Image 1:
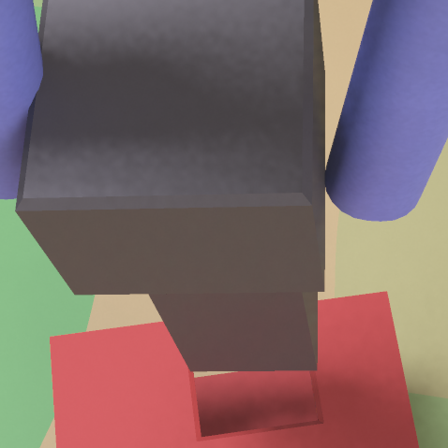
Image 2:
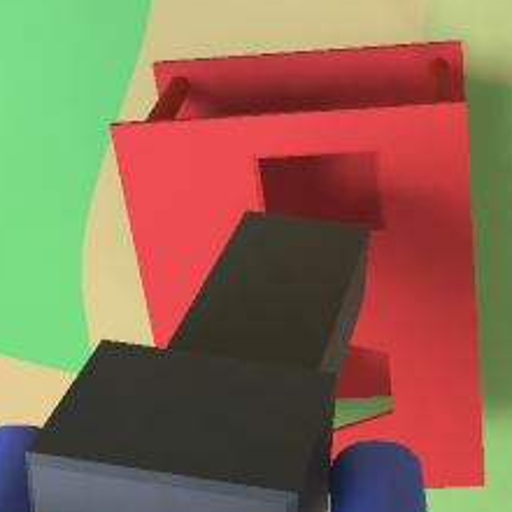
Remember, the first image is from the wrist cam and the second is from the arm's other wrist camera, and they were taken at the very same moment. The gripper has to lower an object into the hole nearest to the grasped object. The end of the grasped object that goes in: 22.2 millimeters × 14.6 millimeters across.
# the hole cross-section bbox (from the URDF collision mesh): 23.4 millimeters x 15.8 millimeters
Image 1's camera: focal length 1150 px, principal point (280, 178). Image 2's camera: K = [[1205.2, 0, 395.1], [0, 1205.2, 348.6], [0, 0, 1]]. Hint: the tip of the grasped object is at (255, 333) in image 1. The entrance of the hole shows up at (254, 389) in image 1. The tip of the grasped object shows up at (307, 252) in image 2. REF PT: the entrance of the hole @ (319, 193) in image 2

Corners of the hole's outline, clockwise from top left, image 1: (192, 359), (305, 343), (318, 419), (201, 435)
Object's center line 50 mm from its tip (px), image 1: (217, 219)
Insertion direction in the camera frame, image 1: [-0.02, 0.45, 0.89]
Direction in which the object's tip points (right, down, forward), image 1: [0.09, 0.44, 0.89]
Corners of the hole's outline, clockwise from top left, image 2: (257, 159), (373, 152), (380, 225), (267, 231)
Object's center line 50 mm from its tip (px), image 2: (239, 403)
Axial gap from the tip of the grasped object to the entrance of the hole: 30.3 mm
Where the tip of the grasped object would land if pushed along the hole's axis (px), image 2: (321, 187)
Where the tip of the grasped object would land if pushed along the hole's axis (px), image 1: (256, 383)

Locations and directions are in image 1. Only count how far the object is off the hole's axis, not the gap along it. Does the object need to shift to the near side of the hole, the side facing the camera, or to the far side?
near

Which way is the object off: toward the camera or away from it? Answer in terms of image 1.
Away from the camera, 1.2 mm.

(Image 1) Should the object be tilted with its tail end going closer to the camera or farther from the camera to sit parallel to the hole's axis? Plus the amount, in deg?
Farther, 1°

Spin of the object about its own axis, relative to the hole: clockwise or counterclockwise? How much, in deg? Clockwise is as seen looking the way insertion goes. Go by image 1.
Clockwise, 10°

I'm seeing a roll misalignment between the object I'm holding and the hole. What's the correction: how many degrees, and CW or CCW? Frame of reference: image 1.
10° CCW

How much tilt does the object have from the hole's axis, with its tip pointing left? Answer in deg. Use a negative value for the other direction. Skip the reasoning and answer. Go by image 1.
-6

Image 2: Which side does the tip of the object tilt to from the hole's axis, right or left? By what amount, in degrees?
Right, 6°

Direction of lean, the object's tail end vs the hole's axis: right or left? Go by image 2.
Left
